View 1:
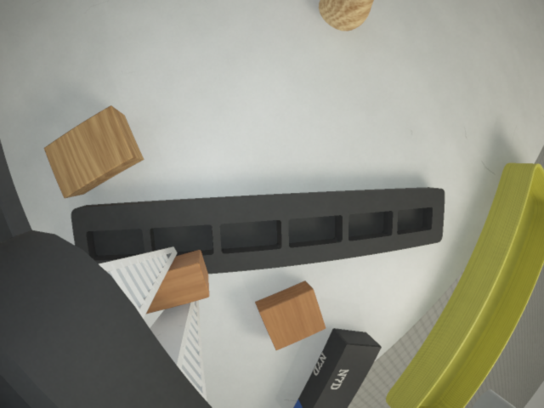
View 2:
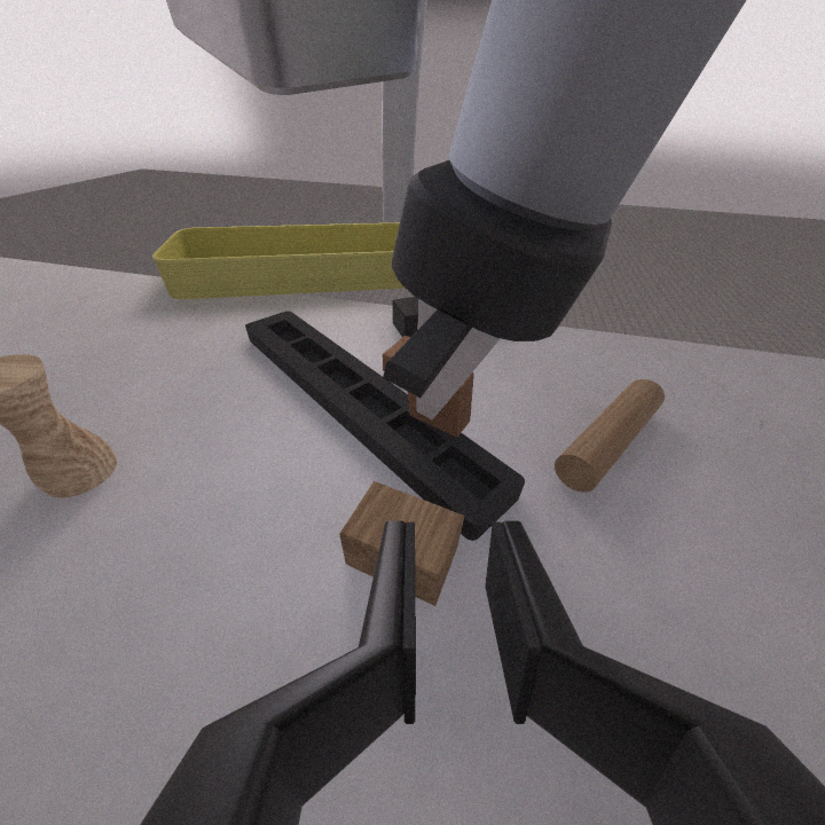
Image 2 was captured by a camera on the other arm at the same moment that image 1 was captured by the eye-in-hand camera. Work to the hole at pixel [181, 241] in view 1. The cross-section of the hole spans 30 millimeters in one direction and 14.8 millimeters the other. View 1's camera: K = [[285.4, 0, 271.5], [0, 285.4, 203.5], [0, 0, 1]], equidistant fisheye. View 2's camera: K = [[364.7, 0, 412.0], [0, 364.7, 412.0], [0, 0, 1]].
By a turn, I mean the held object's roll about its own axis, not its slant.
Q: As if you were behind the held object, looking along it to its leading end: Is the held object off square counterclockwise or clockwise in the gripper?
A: clockwise
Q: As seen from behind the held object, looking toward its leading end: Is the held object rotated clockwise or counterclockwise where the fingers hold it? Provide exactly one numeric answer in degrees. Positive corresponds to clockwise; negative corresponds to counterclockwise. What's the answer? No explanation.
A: 10.0
